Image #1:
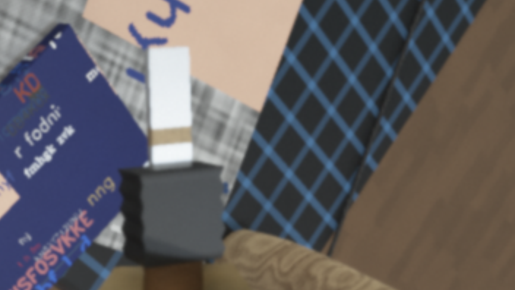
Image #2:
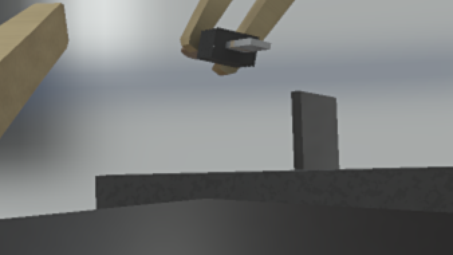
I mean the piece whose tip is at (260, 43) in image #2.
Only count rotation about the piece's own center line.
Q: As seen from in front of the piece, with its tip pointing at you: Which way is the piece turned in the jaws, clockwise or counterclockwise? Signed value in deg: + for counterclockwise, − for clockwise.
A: 25

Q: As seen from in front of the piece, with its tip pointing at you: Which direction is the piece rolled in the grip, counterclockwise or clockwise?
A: Counterclockwise

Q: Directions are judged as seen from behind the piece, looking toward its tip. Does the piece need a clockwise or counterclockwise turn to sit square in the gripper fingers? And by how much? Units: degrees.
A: Counterclockwise, 25°

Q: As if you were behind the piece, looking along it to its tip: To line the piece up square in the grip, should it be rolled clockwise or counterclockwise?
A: Counterclockwise
